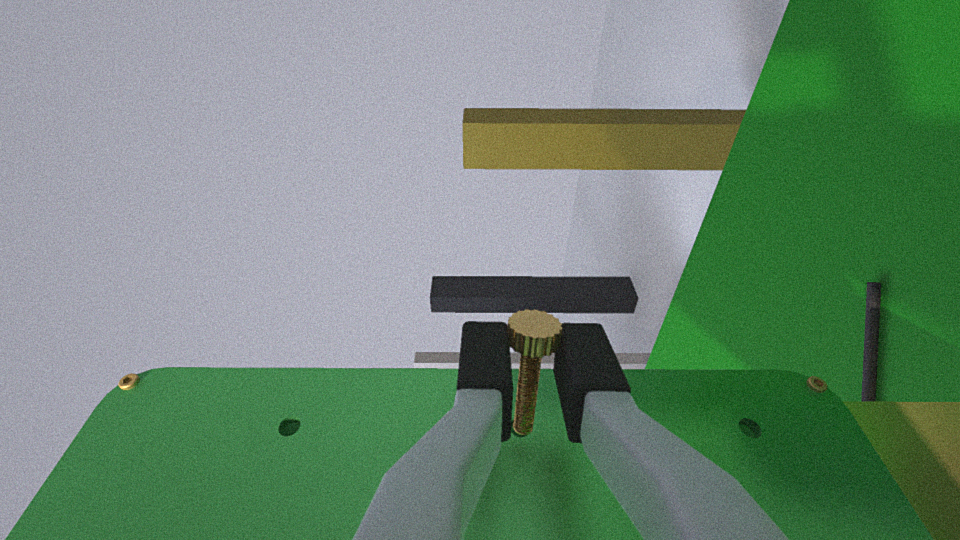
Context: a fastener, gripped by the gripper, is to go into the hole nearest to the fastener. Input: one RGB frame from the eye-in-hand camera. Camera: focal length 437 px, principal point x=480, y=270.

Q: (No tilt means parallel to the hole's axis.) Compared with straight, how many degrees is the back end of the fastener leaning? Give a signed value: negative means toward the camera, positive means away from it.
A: +20°

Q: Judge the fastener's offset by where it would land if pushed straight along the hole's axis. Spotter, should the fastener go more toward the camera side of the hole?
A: No

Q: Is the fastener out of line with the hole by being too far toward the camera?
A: Yes

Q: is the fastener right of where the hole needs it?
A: yes
